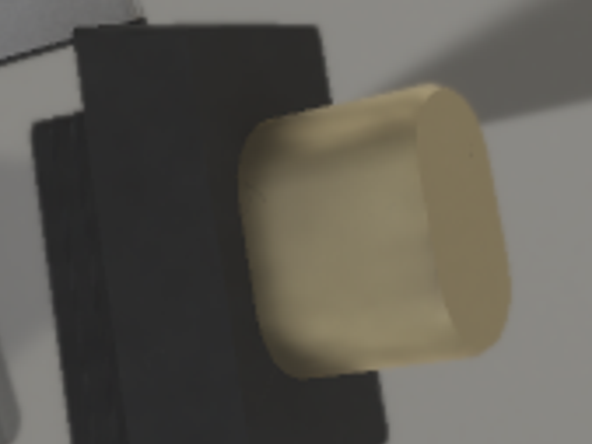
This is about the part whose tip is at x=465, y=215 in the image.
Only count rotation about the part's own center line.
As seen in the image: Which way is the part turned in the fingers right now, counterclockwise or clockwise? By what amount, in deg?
clockwise, 10.2 degrees
